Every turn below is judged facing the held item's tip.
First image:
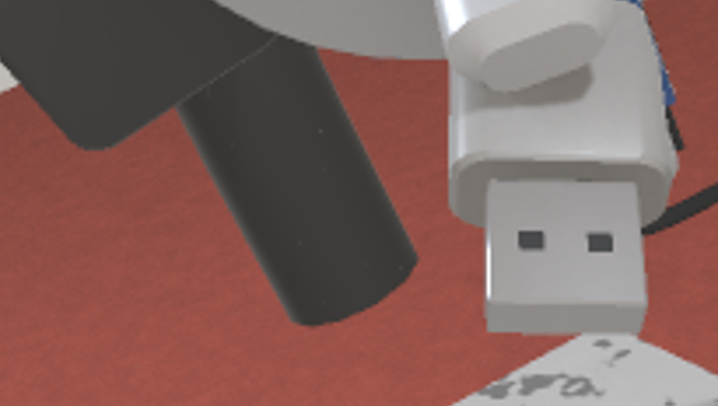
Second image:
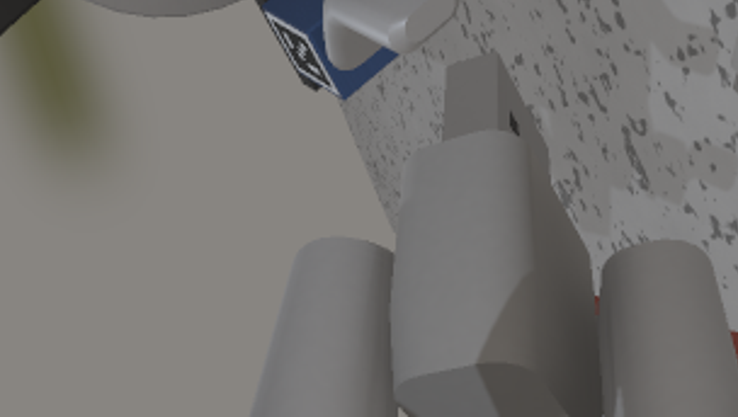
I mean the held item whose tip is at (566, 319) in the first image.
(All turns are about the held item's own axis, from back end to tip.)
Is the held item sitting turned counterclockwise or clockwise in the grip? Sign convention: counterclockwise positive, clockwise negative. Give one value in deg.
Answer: -22.1
